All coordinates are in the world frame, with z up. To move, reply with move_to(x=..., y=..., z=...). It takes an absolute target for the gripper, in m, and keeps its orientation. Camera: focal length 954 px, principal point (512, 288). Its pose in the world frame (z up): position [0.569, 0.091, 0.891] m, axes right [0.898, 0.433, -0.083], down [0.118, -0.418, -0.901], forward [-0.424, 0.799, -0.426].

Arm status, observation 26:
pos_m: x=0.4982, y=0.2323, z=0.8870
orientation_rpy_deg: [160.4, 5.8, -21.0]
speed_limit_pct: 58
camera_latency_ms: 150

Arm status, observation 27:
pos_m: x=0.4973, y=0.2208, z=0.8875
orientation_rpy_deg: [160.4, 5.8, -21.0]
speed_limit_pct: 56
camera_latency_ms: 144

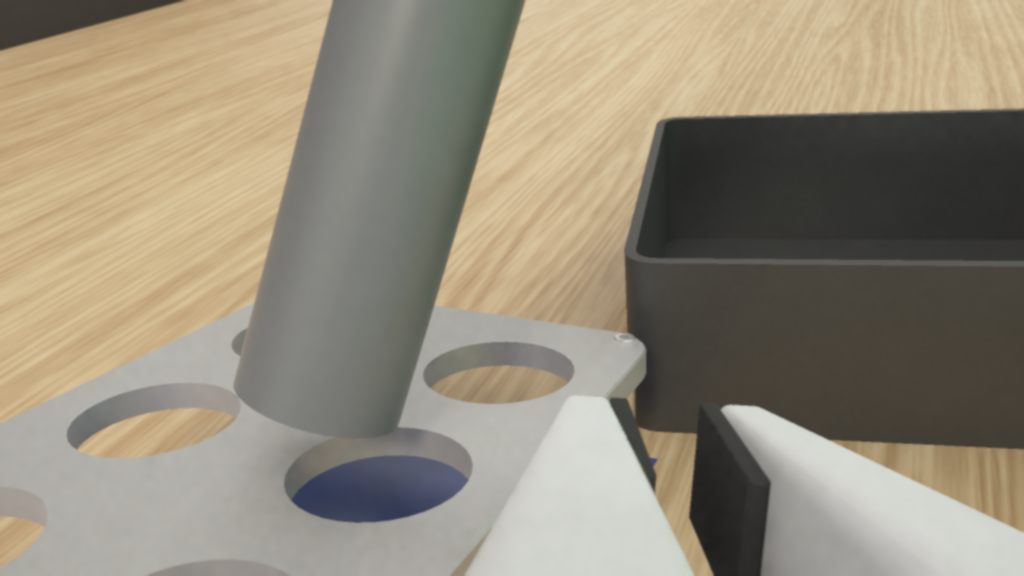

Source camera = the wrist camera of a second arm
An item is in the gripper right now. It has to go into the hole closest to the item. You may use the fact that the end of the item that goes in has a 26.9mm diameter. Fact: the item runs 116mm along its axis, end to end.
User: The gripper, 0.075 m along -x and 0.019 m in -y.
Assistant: move_to(x=0.4223, y=0.2018, z=0.8875)
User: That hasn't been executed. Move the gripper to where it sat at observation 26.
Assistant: move_to(x=0.4982, y=0.2323, z=0.8870)
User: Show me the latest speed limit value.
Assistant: 56%
